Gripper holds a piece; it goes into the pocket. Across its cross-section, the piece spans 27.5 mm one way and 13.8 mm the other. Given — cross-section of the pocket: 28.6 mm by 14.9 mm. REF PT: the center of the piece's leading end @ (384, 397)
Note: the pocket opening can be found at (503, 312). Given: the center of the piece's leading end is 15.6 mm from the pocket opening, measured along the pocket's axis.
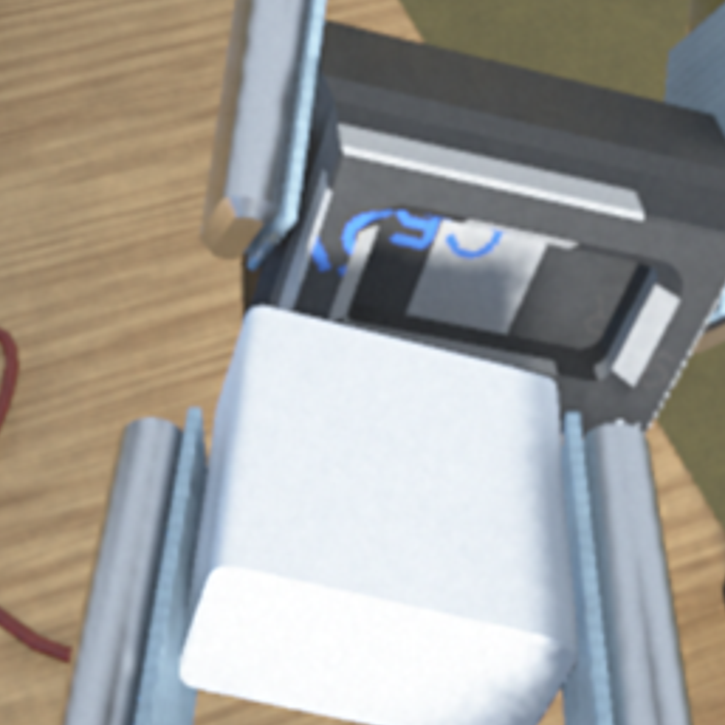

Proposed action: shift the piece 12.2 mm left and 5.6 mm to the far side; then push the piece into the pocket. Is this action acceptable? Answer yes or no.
No. That move goes the wrong way. Tilt the piece's tail end 7° right, pivoting on its leading end. Move the piece 12.2 mm right and 5.6 mm to the far side. Then guide it straight in.

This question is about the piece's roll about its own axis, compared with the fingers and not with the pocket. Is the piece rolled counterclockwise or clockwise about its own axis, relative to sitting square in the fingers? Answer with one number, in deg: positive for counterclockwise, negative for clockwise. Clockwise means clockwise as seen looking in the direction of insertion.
-17
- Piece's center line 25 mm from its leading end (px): (377, 619)
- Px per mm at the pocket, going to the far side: 8.2
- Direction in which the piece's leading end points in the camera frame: [0.04, -0.68, 0.74]
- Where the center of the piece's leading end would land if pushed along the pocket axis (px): (368, 293)
